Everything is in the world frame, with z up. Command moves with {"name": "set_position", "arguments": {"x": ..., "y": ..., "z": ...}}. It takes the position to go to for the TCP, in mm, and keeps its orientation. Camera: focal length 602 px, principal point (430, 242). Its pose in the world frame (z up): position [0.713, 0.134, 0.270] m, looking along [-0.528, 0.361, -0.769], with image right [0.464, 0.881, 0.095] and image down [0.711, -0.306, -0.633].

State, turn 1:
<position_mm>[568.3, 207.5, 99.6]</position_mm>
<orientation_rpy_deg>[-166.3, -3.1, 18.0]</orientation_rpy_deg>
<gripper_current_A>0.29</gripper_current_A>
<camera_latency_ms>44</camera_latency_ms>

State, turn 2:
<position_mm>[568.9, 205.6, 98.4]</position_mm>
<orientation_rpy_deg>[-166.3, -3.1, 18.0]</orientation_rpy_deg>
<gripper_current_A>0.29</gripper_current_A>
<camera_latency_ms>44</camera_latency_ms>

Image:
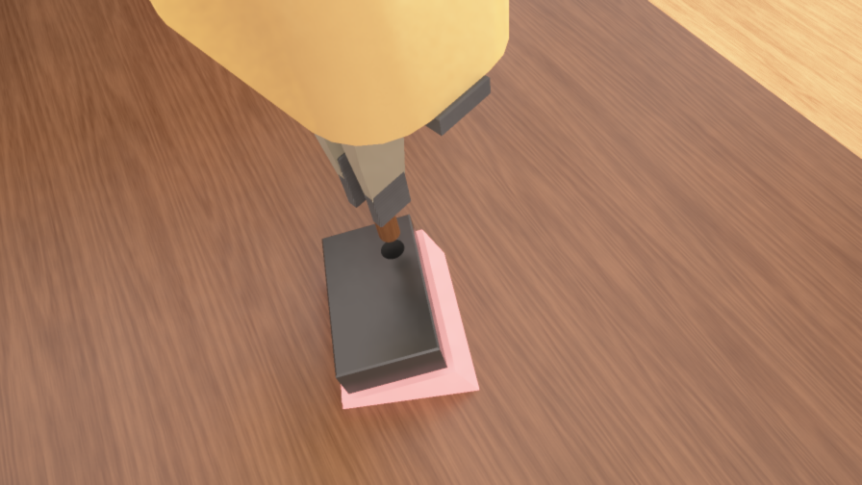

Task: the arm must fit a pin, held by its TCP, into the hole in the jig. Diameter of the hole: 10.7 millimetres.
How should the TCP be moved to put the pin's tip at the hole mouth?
{"name": "set_position", "arguments": {"x": 569.3, "y": 207.3, "z": 87.8}}
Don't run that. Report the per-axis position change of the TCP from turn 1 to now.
[0.6, -1.9, -1.2]
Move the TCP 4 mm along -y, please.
{"name": "set_position", "arguments": {"x": 568.9, "y": 201.6, "z": 98.4}}
